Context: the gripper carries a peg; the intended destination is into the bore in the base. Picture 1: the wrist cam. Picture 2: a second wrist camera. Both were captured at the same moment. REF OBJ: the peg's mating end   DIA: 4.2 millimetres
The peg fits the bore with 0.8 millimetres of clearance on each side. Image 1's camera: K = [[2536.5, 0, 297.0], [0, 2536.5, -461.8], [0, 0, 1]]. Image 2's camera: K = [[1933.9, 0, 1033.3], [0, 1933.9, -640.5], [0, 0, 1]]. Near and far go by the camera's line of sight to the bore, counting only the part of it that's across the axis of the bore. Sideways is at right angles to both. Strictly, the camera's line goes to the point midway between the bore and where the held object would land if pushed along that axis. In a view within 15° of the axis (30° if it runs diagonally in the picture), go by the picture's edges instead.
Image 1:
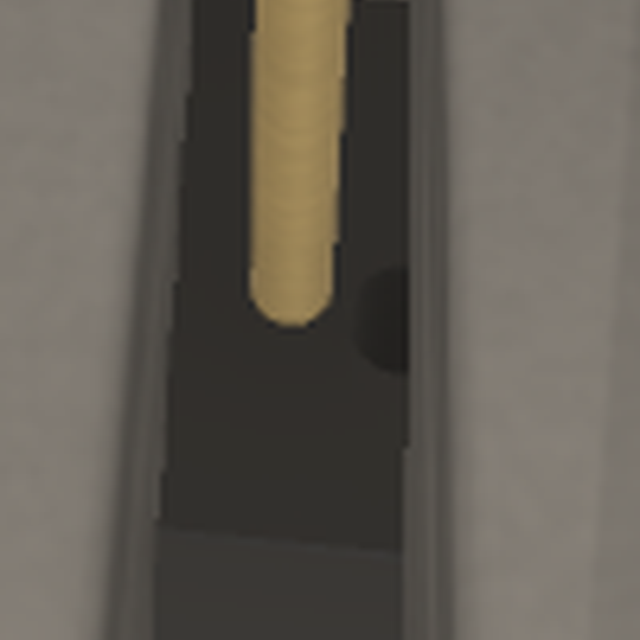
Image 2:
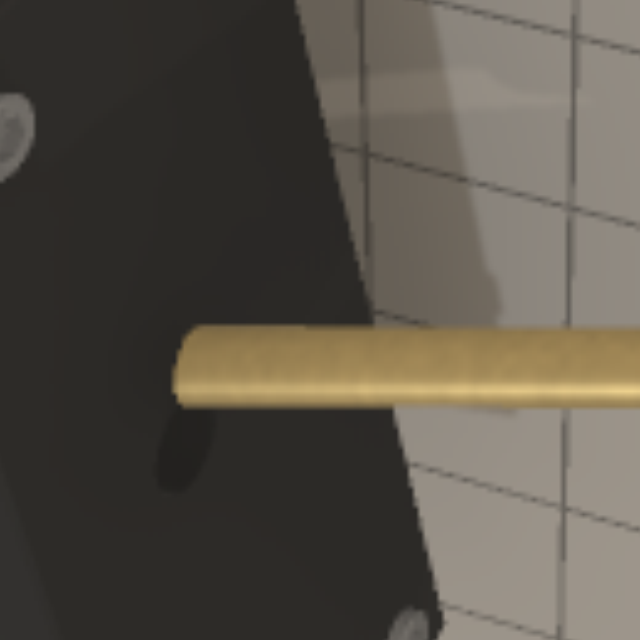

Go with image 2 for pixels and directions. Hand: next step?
Tilt the peg's back end 7° down in the image and 5° toward the camera, pivoting on its tip. Move the peg 4.0 mm down in the image and 4.4 mm away from the camera. Then slide it straight in.
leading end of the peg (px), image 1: (291, 286)
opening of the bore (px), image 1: (402, 319)
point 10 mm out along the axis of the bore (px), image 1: (412, 246)
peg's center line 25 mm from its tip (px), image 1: (301, 5)
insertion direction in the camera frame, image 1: [-0.01, 0.60, 0.80]
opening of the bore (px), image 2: (186, 442)
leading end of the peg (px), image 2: (193, 365)
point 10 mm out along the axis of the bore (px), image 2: (336, 467)
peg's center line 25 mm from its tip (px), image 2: (605, 367)
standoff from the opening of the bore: 1.4 mm
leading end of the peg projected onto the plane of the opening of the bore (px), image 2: (171, 362)
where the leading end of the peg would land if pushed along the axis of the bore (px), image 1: (291, 296)

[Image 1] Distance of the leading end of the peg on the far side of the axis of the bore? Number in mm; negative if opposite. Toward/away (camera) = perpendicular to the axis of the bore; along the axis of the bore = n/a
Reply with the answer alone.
0.6

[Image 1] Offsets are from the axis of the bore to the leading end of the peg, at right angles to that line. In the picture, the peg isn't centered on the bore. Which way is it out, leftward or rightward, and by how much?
Leftward, 5.9 mm
